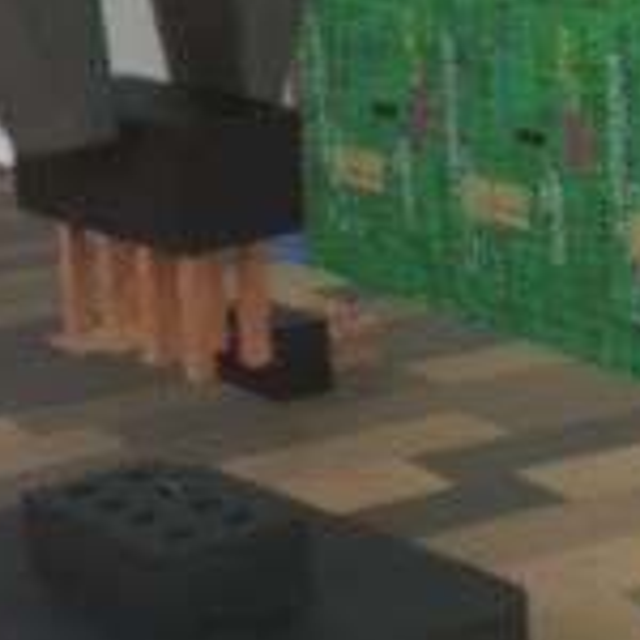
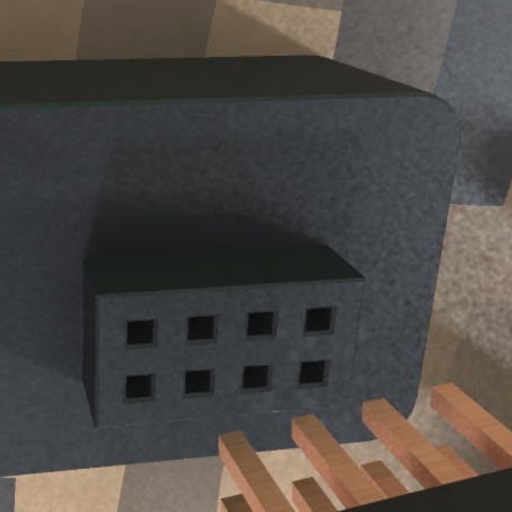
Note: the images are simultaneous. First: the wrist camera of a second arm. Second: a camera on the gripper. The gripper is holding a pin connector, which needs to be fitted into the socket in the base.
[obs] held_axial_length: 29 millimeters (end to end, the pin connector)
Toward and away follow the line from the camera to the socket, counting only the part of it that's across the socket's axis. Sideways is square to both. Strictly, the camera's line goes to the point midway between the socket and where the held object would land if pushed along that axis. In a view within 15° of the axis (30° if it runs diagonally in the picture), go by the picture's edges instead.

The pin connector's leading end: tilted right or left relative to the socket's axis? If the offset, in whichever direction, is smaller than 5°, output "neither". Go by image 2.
neither
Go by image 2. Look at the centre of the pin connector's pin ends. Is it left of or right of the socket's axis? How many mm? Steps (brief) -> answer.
Leading end at (337, 449), socket at (230, 354)
Gap along the axis ≈ 20.1 mm
Pushed straight in, it lands at (265, 349)
Its miss has a component of 32.3 px right
Scale that way ≈ 7.65 px/mm
Offset = 32.3 / 7.65 = 4.2 mm
So: 4.2 mm right
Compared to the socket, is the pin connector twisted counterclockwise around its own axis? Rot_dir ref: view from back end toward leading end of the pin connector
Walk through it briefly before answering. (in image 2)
Across its leading end, its midline runs from (219, 476) to (448, 423)
Matched to the socket, that would run from (219, 466) to (446, 432)
So it's rolled about 5° counterclockwise
So: yes
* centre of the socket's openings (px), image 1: (159, 502)
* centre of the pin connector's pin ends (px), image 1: (165, 347)
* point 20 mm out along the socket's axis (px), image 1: (142, 343)
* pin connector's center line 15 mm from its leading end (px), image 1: (158, 223)
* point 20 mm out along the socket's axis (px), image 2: (293, 455)
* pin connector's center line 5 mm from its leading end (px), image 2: (363, 481)
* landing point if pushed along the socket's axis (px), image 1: (182, 510)
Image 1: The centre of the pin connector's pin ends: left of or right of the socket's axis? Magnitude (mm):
2.7 mm right
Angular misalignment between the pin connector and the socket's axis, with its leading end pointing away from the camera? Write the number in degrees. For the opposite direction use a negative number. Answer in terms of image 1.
+3
